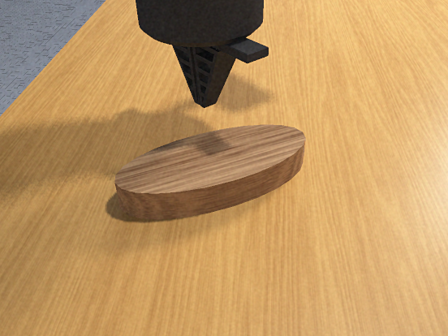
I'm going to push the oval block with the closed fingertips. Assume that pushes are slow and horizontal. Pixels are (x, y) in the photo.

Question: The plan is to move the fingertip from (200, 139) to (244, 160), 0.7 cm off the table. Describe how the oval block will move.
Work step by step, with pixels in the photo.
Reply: In the photo, it goes mostly right.
The center of mass is at (215, 168). Projected to the push's height, it's at (215, 173).
The push's line passes above the center of mass.
Pushing right, above the center of mass, turns it clockwise.
Answer: It slides, and turns clockwise by about 30° (seen from above).
